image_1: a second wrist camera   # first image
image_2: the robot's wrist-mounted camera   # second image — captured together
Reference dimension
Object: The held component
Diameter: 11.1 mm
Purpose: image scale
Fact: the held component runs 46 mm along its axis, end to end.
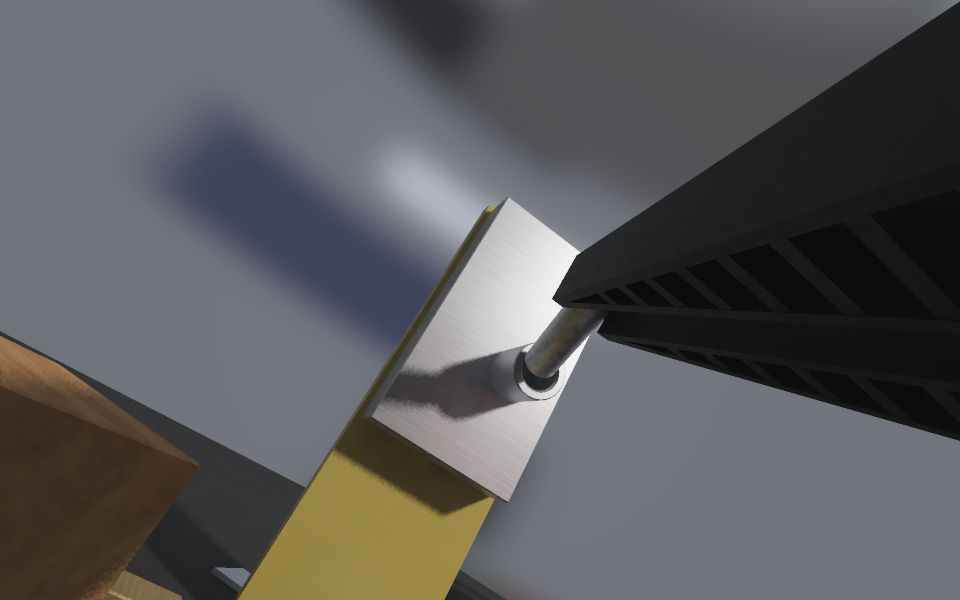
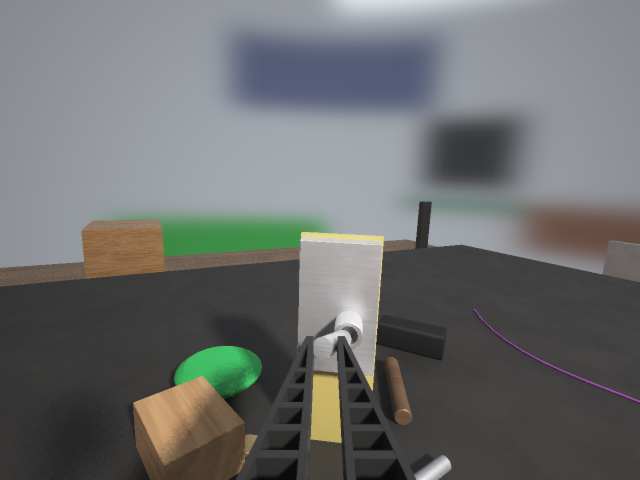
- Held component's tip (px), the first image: (540, 362)
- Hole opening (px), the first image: (540, 370)
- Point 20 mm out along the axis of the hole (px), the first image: (571, 365)
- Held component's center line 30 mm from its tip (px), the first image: (583, 311)
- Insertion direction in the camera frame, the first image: [-0.36, 0.19, 0.91]
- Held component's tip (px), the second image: (343, 338)
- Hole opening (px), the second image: (348, 336)
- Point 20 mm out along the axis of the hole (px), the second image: (347, 351)
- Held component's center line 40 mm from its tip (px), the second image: (325, 346)
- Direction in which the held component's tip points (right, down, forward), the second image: [0.30, 0.18, 0.94]
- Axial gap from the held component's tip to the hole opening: 5.1 mm
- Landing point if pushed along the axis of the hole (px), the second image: (343, 335)
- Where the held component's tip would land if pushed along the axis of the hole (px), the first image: (533, 364)
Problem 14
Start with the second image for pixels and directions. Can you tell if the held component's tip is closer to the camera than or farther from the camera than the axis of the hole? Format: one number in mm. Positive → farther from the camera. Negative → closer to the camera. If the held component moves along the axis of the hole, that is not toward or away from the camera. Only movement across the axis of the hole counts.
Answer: -0.5
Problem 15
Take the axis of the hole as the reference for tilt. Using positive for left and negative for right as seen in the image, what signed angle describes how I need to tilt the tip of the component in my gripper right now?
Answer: 13°
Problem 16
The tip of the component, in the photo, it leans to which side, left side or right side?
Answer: right
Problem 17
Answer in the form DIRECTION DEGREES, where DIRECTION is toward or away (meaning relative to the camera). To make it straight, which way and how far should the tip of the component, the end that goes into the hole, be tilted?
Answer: toward 20
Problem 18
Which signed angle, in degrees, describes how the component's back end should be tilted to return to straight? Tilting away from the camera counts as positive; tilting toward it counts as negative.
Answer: +20°
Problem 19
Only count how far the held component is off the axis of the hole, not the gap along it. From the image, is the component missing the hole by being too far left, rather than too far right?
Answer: Yes
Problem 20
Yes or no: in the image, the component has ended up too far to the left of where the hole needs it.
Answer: Yes
